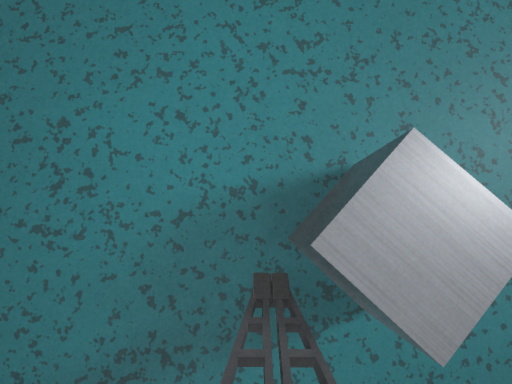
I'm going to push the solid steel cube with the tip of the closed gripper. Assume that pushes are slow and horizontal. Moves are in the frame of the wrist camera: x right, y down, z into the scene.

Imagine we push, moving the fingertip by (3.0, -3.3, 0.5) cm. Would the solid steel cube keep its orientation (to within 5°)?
No.

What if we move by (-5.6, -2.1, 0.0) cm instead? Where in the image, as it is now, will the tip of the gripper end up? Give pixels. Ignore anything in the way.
(160, 235)

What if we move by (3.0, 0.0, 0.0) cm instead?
(329, 277)

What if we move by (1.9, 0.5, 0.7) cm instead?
(304, 282)
